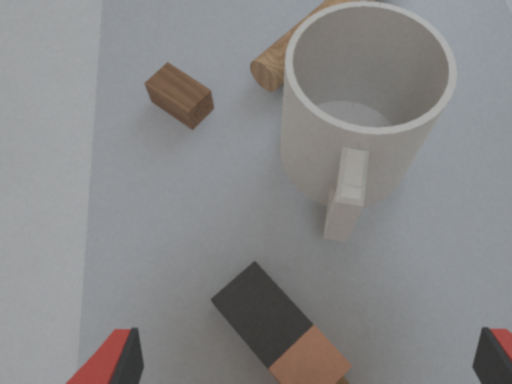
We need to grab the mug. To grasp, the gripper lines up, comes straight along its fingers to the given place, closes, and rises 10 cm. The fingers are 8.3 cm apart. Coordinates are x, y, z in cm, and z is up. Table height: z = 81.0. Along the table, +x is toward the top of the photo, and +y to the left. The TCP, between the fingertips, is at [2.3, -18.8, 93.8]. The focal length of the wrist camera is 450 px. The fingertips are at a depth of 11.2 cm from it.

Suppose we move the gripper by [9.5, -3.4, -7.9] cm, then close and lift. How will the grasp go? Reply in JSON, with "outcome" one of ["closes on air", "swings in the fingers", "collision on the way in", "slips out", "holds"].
{"outcome": "holds"}

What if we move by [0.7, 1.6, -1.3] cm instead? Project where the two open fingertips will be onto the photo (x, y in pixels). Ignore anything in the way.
[99, 324] and [392, 324]

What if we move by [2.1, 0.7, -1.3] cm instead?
[135, 278] and [417, 277]

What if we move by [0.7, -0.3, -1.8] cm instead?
[169, 330] and [455, 330]
